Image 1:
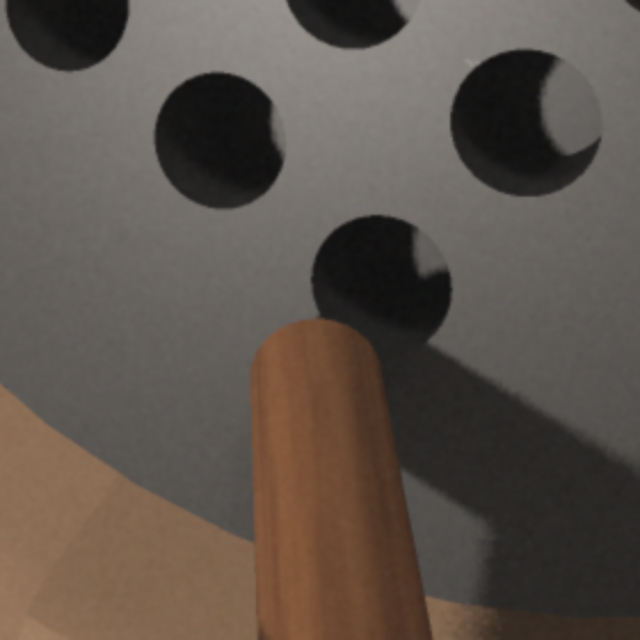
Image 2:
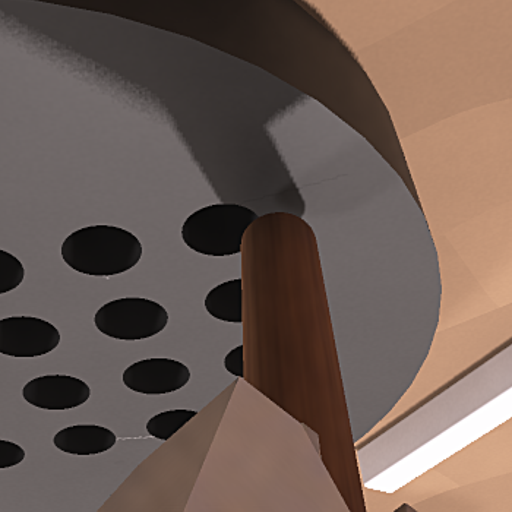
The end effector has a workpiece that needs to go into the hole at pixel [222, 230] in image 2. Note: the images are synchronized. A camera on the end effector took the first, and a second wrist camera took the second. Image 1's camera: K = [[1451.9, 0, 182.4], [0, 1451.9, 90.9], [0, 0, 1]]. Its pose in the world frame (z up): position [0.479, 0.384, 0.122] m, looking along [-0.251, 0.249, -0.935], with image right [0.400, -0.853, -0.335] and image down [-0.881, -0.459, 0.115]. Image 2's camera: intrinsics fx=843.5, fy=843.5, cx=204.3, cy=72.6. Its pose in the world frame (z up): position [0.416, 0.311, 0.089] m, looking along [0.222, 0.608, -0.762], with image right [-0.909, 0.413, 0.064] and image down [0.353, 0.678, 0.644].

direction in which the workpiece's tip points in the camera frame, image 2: [0.03, -0.33, 0.94]
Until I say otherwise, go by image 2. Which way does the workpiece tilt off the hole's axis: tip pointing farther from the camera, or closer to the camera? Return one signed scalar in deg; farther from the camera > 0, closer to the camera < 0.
21
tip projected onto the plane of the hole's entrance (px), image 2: (274, 217)
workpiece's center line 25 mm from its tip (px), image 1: (341, 612)
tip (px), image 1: (315, 377)
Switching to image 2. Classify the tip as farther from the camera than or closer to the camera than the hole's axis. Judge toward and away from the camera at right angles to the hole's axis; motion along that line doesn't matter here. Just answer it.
closer
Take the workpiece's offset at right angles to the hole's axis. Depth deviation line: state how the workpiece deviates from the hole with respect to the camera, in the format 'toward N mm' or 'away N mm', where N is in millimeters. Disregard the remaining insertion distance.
toward 1.3 mm
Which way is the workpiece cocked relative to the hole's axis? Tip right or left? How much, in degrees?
right, 3°
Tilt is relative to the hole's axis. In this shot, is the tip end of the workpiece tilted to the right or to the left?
It's tilted to the right.
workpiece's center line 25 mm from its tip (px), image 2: (292, 384)
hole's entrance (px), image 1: (380, 285)
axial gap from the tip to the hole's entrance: 4.5 mm
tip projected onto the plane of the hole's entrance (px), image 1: (330, 358)
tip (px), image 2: (278, 245)
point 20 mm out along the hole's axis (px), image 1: (311, 365)
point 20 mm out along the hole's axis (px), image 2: (236, 373)
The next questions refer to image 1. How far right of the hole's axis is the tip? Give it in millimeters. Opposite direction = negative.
-3.6
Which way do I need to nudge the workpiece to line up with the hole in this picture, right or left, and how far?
Right, 3.6 mm
